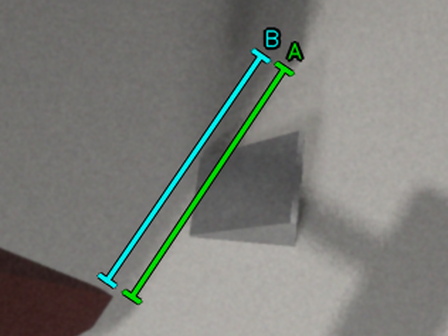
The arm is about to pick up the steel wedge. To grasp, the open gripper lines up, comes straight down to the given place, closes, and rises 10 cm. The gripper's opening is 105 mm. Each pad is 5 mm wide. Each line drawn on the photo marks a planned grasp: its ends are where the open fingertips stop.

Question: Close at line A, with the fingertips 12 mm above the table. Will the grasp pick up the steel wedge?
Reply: No.
